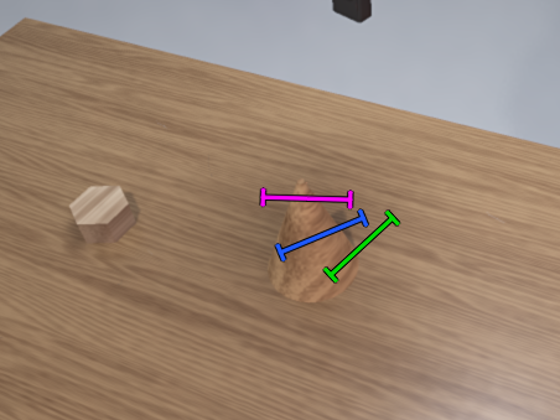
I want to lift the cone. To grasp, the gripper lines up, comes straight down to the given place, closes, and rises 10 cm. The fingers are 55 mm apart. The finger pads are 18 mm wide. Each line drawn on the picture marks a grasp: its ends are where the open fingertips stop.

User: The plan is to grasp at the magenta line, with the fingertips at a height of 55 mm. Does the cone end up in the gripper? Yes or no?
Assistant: Yes
